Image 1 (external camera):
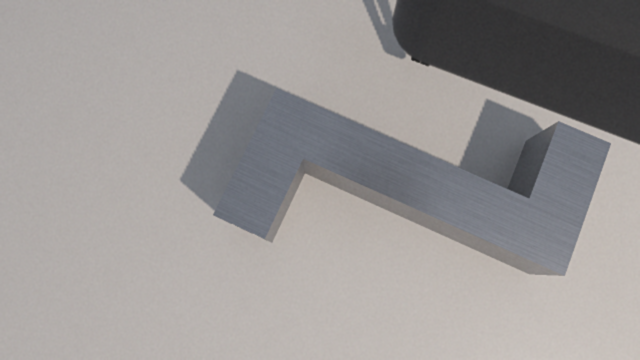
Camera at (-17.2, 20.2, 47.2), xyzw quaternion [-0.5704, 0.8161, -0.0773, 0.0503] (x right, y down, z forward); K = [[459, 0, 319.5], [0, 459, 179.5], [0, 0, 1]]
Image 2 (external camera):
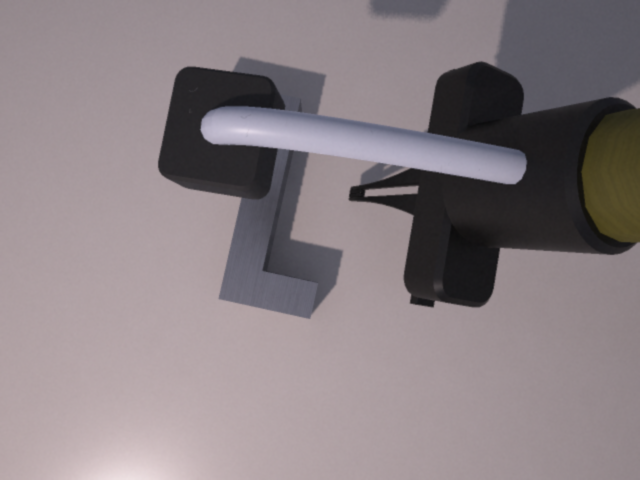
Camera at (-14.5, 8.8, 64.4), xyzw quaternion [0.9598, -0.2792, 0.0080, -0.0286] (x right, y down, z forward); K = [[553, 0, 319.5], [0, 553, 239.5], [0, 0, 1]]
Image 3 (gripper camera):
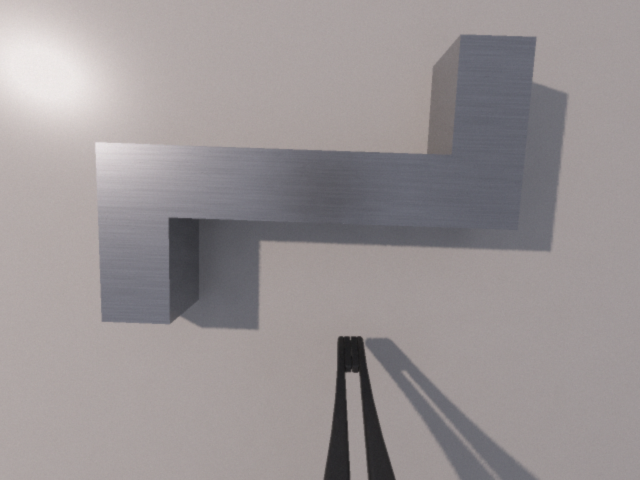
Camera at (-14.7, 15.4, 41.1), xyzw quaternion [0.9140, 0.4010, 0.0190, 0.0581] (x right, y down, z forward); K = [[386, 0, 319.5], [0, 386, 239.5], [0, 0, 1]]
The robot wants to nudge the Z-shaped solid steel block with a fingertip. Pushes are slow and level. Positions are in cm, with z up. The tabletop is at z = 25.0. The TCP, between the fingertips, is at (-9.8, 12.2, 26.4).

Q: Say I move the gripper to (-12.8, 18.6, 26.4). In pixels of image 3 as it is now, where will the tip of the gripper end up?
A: (423, 171)

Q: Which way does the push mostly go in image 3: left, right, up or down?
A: up

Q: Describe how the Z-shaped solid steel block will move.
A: It slides, and turns counterclockwise by about 15° (seen from above).

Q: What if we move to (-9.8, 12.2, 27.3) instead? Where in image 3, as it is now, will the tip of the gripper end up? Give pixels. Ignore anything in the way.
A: (351, 347)

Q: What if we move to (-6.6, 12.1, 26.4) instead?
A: (400, 397)

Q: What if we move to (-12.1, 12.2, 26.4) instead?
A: (309, 295)
